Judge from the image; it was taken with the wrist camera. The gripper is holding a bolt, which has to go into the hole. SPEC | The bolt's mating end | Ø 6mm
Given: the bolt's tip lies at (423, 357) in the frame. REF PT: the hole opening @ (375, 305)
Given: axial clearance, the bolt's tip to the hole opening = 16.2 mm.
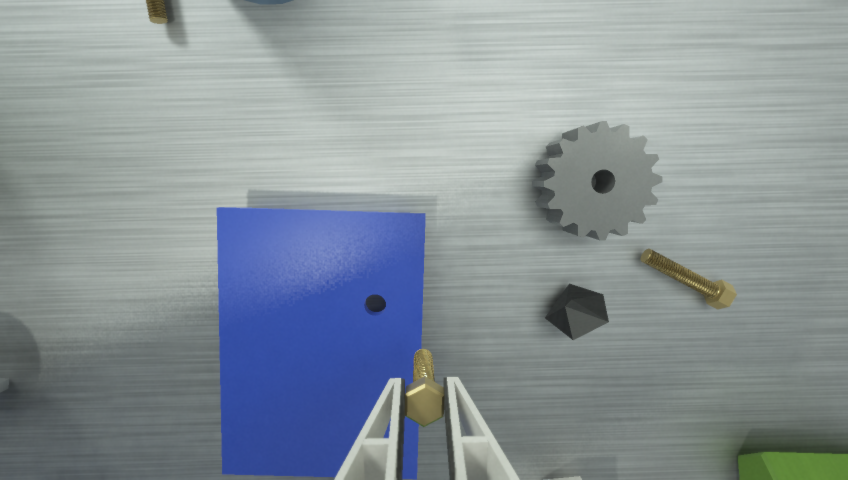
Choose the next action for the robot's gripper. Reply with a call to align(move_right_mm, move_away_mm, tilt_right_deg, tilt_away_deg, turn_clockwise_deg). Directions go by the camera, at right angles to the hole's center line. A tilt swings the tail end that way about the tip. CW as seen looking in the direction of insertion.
align(-18.1, -10.0, 0, 3, 0)
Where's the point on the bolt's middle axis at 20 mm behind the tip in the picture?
(423, 381)
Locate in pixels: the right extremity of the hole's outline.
(386, 306)
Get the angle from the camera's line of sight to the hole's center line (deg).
16
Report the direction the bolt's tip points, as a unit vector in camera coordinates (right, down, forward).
[-0.01, -0.08, 1.00]
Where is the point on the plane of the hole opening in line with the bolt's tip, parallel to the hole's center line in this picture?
(422, 340)
